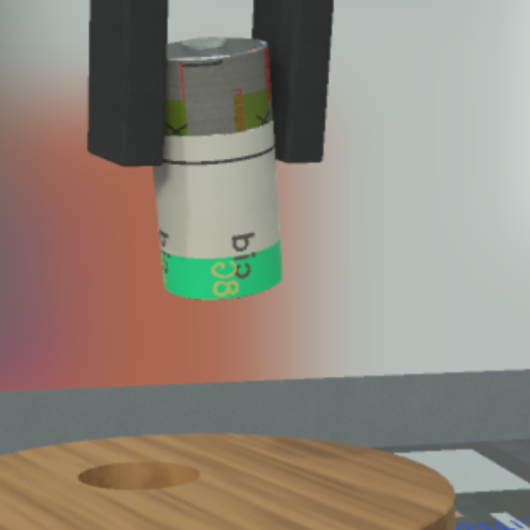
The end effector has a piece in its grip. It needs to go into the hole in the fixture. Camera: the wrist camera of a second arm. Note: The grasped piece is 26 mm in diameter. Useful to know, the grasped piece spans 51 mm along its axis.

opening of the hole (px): [139, 475]
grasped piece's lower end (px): [223, 281]
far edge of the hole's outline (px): [140, 461]
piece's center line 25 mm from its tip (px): [214, 168]
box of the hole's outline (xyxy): [77, 461, 200, 489]
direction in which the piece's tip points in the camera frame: [0.07, 0.91, 0.41]
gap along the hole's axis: 42.5 mm
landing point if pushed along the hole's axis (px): [226, 471]

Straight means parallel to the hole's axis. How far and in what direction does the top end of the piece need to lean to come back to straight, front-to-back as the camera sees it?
12° away from the camera

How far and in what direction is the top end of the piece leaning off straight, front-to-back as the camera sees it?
12° toward the camera

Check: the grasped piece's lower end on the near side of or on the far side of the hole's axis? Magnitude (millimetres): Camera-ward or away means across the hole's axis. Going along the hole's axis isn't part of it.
2.4 mm to the far side
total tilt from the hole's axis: 13°
